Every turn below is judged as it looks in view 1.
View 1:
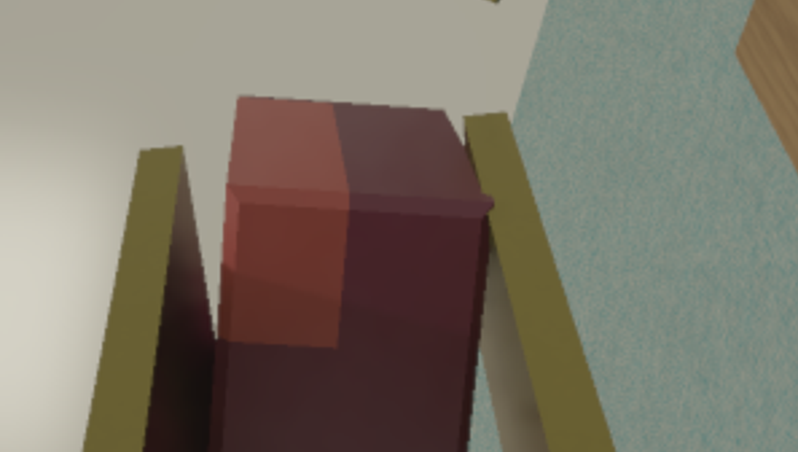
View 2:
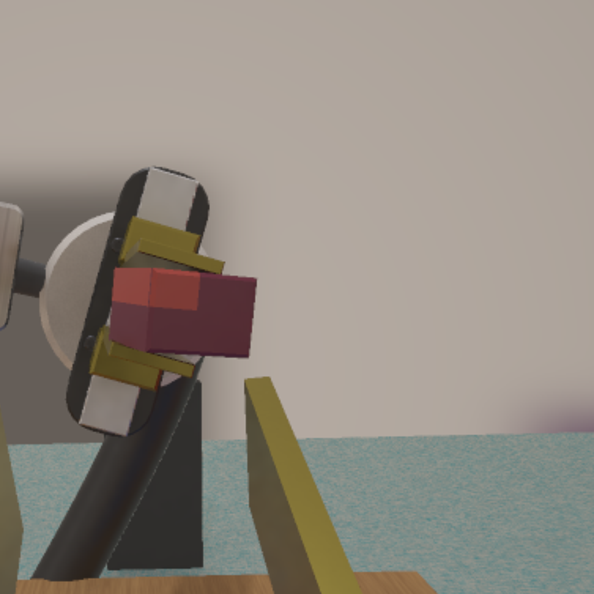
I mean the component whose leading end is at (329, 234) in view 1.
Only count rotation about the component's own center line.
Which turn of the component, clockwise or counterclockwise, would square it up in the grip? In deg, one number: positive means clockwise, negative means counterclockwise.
-11
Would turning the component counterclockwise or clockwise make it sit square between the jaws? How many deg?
11° counterclockwise
